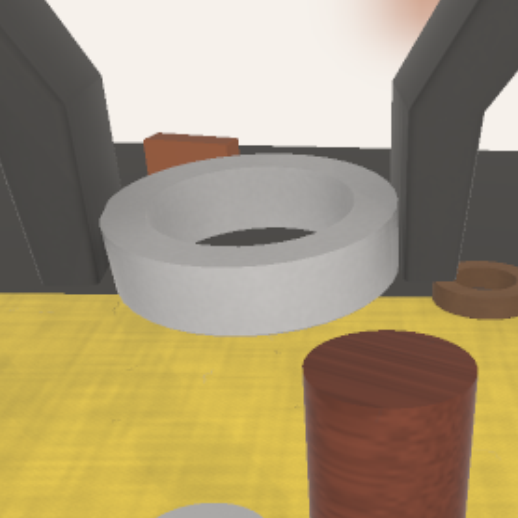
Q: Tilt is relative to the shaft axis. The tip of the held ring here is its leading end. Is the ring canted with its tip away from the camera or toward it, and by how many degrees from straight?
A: Tip away from the camera, 6°
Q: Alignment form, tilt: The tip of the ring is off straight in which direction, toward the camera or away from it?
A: The tip is off straight by 6° away from the camera.
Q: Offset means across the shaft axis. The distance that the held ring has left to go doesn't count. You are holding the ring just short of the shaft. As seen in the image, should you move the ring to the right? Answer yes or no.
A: Yes
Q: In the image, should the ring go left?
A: No
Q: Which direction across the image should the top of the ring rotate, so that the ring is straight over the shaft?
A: Right
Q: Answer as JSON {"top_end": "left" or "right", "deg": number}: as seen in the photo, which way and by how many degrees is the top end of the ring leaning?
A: {"top_end": "left", "deg": 3}
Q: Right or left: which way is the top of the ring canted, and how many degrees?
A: Left, 3 degrees
